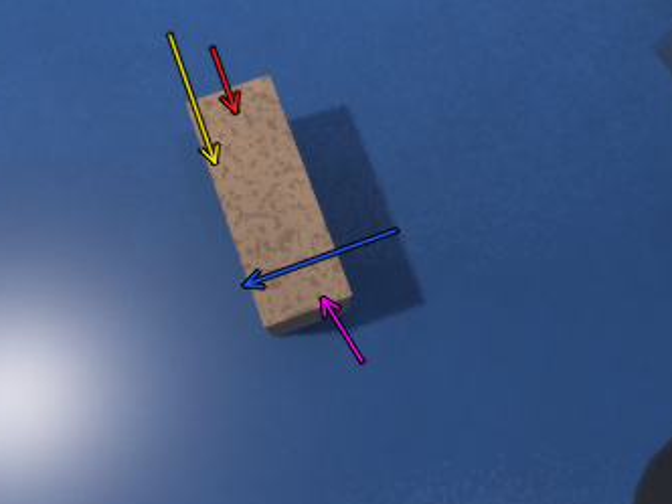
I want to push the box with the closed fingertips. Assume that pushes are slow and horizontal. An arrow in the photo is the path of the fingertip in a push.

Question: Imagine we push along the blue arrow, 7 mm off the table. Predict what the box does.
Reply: It slides, and turns clockwise by about 50° (seen from above).
